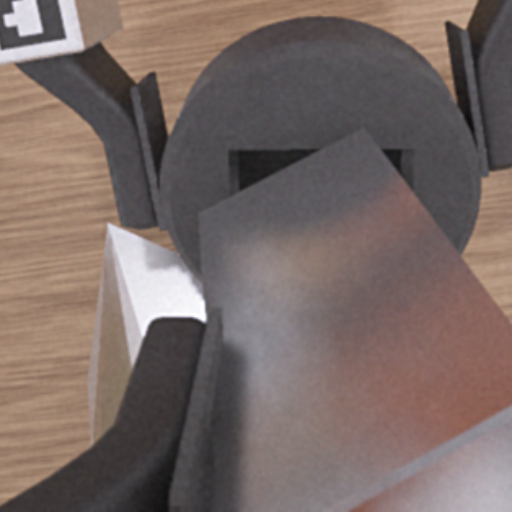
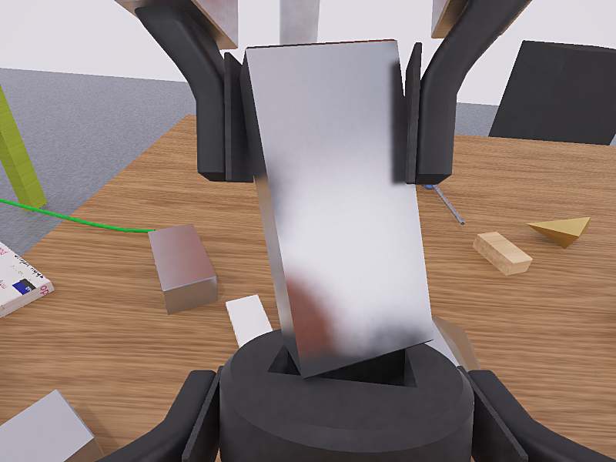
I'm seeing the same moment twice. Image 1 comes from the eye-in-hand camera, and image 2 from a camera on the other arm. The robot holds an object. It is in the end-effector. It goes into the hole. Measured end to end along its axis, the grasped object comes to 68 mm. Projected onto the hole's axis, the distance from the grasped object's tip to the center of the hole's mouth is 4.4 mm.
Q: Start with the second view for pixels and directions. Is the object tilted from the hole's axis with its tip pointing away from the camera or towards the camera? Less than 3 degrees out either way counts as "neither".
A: away
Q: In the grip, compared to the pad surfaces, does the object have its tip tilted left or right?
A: right
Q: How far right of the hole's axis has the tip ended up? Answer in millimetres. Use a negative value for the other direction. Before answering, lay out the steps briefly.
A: Tip at (353, 342), hole at (342, 358)
Gap along the axis ≈ 4.4 mm
Pushed straight in, it lands at (353, 359)
Its miss has a component of 10.4 px right
Scale that way ≈ 3.99 px/mm
Offset = 10.4 / 3.99 = 2.6 mm
Final answer: 2.6
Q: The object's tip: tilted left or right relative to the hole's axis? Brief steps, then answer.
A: Tip at (353, 342)
50 mm back along its center line: (322, 141)
If it were straight, that would be at (360, 140)
The difference has a component of 37.1 px left
At about 4.2 px/mm, that's 37.1 / 4.2 = 8.8 mm
Its rear end leans asin(8.8 / 50) = 10° that way, so its tip points right
Final answer: right
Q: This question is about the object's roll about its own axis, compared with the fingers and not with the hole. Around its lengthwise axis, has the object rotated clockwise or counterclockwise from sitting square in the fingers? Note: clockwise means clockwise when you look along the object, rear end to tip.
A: counterclockwise
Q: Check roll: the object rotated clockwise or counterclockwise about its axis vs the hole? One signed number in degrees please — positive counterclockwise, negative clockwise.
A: 25
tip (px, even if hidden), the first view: (306, 218)
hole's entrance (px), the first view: (321, 205)
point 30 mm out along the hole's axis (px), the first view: (324, 313)
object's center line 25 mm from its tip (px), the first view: (336, 296)
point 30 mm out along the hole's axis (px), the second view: (346, 240)
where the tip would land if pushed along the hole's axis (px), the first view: (306, 205)
